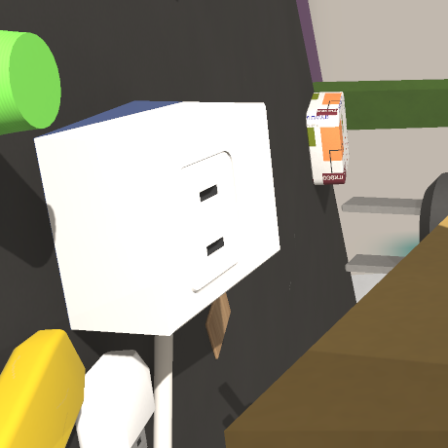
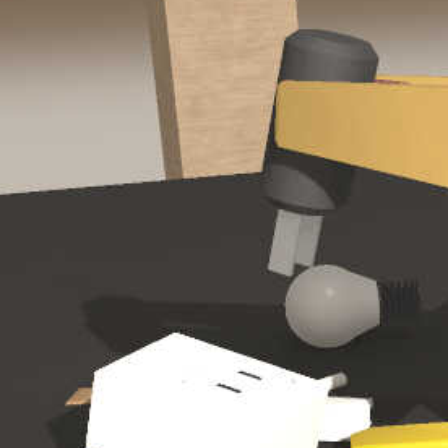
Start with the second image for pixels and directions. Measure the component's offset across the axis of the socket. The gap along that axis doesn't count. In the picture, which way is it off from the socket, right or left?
right
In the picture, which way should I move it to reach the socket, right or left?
left
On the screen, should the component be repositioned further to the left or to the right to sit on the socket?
It should be repositioned further to the left.
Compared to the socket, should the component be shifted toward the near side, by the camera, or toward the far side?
Toward the far side, 4.9 mm.
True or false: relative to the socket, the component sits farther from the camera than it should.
False
